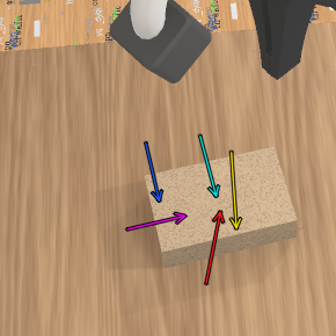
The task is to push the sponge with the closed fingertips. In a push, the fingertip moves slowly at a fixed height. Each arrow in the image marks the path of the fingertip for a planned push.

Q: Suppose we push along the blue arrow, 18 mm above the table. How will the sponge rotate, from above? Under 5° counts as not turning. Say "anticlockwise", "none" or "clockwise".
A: anticlockwise
